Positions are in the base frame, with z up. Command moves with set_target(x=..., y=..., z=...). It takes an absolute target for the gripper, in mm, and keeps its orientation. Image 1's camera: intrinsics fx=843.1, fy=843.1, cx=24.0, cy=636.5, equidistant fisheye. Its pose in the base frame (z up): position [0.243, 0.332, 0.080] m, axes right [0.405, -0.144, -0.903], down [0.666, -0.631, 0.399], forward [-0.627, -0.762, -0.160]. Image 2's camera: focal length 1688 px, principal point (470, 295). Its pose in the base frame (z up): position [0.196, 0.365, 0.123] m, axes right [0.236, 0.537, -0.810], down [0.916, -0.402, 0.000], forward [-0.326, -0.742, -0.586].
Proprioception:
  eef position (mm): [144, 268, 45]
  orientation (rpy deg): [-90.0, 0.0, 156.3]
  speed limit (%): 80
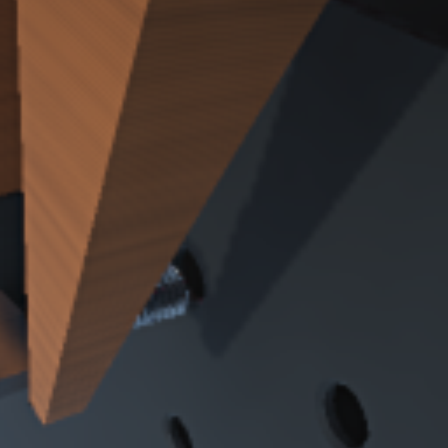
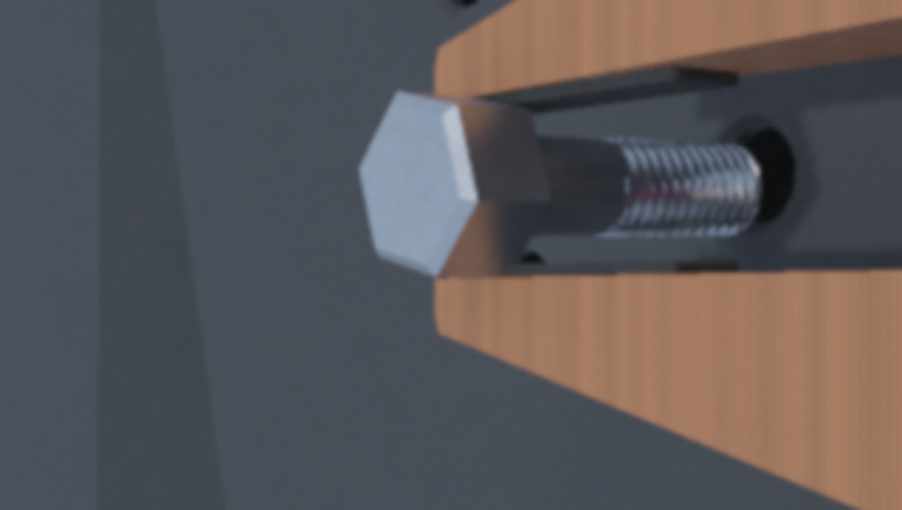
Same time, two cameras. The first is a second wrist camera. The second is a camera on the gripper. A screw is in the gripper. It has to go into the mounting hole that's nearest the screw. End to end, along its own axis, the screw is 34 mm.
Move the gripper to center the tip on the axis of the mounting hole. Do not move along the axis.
set_target(x=143, y=269, z=45)

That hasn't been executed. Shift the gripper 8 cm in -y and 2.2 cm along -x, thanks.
set_target(x=122, y=188, z=45)
